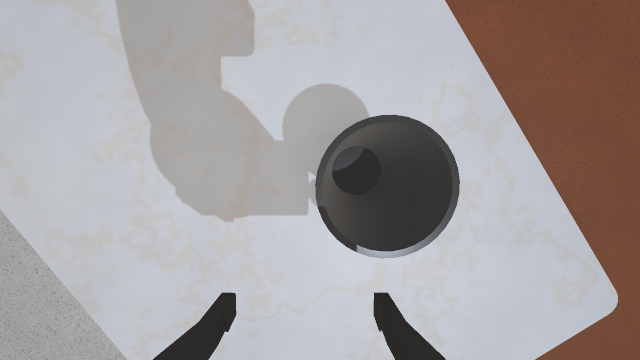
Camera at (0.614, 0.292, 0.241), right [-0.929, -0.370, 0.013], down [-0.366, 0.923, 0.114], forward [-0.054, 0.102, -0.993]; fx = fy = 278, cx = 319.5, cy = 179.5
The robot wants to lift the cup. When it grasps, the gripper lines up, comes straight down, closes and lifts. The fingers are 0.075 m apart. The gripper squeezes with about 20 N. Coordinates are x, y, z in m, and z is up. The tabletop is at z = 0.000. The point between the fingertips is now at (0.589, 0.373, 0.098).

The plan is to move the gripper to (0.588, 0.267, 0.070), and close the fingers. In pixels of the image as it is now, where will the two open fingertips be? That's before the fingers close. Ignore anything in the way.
(309, 125) and (433, 126)

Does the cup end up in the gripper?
No
